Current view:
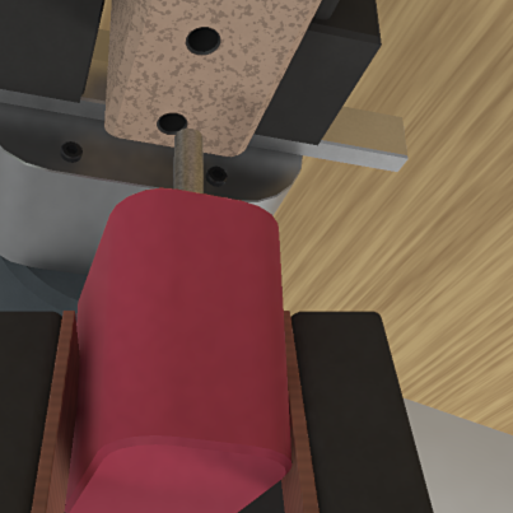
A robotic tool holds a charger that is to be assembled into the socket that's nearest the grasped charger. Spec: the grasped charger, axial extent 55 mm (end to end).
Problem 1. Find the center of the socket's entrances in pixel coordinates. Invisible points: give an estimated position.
[186, 85]

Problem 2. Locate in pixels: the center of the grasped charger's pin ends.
[171, 175]

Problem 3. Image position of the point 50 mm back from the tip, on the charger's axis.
[167, 460]

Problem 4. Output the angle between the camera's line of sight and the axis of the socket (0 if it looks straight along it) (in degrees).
44 degrees

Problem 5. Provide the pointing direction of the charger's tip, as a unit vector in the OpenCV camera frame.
[0.04, -0.91, 0.42]

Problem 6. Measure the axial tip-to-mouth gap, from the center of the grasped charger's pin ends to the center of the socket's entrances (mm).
18 mm

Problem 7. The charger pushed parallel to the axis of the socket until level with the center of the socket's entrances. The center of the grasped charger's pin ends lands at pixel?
[172, 91]

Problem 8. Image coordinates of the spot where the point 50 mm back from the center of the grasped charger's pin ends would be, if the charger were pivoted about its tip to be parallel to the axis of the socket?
[167, 460]

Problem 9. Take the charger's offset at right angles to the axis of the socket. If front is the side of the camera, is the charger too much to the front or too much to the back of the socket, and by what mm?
Too much to the back, 1 mm.

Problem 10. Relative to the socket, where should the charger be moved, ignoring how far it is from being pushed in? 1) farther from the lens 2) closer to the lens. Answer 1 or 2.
2

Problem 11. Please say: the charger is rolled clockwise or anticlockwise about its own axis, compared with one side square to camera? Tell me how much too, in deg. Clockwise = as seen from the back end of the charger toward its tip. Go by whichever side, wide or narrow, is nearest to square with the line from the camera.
Clockwise, 16 degrees

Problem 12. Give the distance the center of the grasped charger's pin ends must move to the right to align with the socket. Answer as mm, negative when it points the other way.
3

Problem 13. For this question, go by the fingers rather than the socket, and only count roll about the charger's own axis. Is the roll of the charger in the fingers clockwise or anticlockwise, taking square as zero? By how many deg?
Clockwise, 16 degrees
